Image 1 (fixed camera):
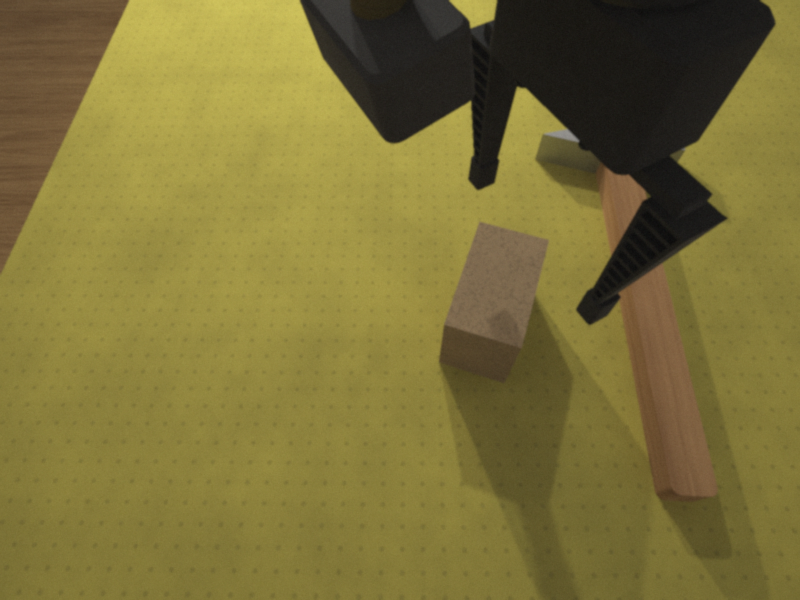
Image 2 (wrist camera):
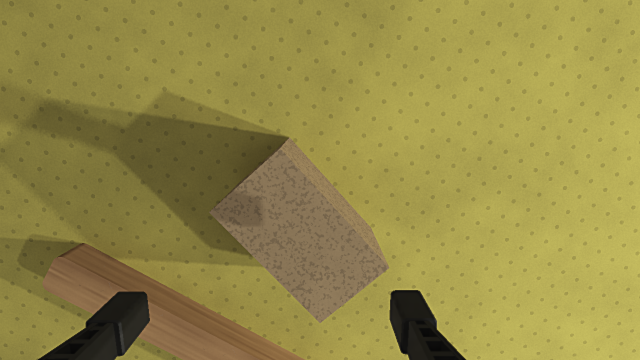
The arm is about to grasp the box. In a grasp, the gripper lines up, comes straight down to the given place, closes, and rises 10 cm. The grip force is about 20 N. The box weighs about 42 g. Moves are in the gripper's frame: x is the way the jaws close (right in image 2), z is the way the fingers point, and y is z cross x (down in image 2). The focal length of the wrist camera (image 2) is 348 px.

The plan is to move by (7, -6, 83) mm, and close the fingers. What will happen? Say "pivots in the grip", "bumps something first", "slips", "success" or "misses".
success
